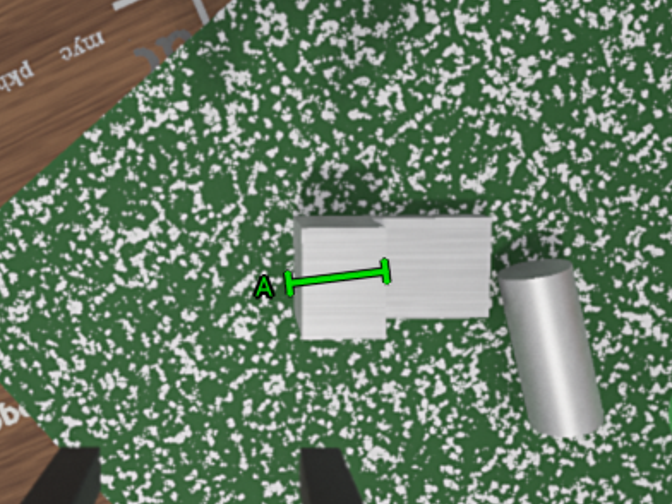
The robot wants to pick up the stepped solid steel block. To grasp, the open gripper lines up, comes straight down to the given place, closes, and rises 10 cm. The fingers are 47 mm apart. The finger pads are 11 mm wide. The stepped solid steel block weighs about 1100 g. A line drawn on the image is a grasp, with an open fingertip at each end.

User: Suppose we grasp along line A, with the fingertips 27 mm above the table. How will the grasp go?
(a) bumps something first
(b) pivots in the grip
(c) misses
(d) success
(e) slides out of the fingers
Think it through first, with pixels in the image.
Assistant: Open fingertips: (288, 283) and (385, 271)
Way in: clear.
The fingers overlap it by 24 mm from their tips.
Width at the pads: 38 mm
Once gripped, the pads press on it about 5° from head-on.
Weight: about 1100 g
Center of mass: (367, 270), 15 mm horizontally from the middle of where it's gripped
The pads can hold that.
Answer: d
